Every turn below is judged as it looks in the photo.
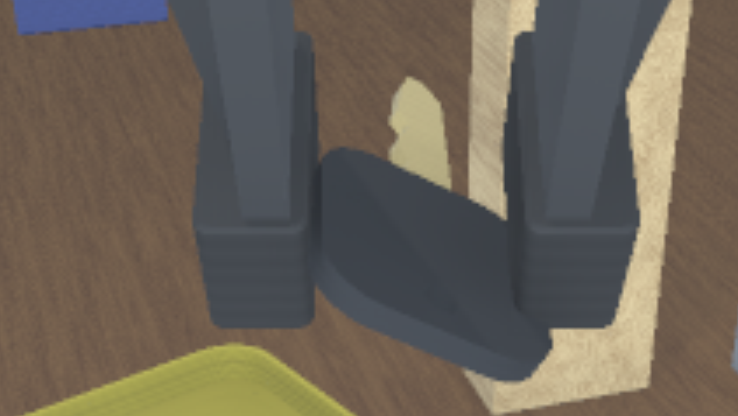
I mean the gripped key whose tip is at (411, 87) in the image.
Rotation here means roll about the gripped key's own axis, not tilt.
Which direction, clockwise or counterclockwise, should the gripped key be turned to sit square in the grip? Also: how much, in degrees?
counterclockwise, 29°
